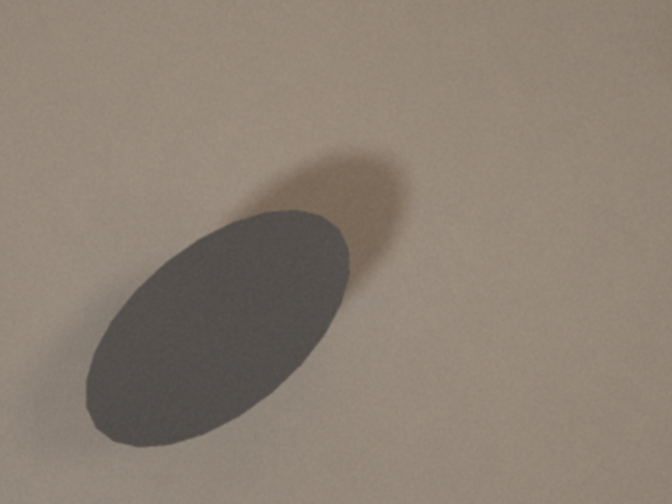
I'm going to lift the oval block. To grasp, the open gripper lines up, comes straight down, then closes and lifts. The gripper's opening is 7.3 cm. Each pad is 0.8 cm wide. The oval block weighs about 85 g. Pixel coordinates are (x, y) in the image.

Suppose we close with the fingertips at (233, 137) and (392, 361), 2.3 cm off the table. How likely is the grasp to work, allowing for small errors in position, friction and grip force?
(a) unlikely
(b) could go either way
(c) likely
b
